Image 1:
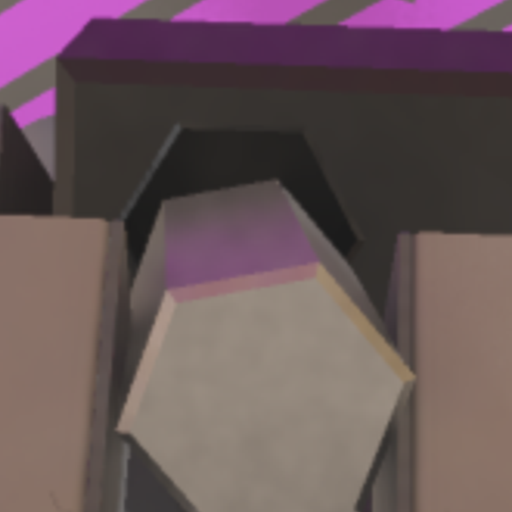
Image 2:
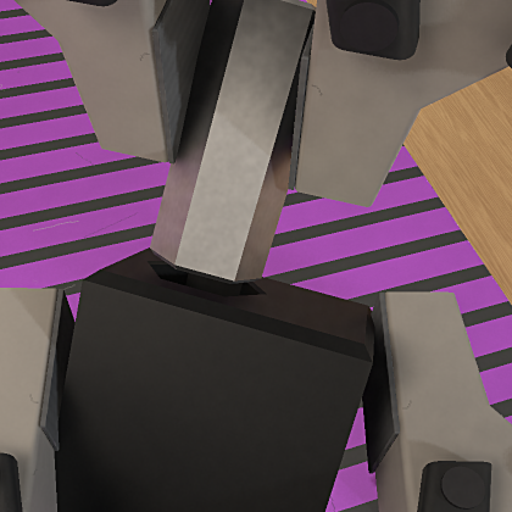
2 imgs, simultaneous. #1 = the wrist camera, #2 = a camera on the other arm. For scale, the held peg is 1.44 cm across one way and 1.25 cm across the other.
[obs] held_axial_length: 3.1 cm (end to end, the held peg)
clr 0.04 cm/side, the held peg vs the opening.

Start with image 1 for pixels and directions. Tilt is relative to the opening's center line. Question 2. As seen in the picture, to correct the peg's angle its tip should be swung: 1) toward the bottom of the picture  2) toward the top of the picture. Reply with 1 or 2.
2

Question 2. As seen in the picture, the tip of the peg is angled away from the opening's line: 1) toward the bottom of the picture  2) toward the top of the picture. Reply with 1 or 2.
1

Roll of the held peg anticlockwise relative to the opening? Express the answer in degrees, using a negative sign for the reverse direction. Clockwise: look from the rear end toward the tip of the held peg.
12

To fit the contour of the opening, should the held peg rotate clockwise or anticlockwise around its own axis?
clockwise

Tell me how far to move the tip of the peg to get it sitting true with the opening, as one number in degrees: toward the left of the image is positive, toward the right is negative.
-2°

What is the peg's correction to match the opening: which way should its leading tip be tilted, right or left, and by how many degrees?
Right, 2 degrees

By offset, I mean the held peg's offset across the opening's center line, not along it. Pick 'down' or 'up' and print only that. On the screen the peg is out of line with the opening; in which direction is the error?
down

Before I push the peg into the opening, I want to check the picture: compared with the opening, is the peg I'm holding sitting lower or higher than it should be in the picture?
lower
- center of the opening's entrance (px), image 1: (237, 236)
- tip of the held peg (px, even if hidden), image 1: (236, 285)
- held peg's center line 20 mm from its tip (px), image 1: (253, 355)
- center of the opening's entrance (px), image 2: (206, 277)
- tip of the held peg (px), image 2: (204, 267)
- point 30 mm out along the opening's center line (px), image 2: (262, 30)
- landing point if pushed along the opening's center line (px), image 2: (201, 281)
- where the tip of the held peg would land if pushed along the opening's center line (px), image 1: (236, 279)
